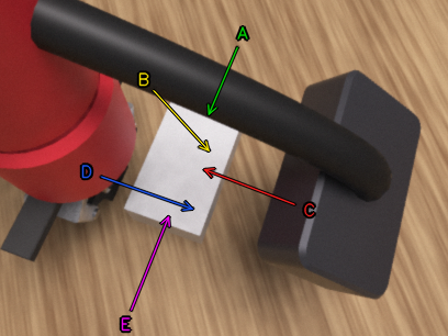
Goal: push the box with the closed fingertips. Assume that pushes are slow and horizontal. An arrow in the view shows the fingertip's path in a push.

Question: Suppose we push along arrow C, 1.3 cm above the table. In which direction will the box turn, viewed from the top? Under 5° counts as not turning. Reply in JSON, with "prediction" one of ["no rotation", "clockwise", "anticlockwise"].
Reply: {"prediction": "no rotation"}
